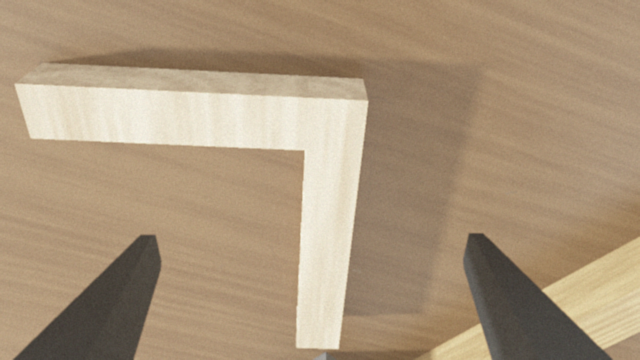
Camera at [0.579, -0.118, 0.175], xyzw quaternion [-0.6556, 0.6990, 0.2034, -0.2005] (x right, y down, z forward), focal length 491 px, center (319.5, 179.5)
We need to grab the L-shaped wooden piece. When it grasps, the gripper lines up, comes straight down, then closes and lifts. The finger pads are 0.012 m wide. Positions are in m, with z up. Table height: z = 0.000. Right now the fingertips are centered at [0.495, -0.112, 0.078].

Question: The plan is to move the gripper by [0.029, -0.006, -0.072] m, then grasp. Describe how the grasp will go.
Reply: The fingers miss it, and close on air.

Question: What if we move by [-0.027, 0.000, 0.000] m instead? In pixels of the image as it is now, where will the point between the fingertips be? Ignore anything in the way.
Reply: [319, 318]
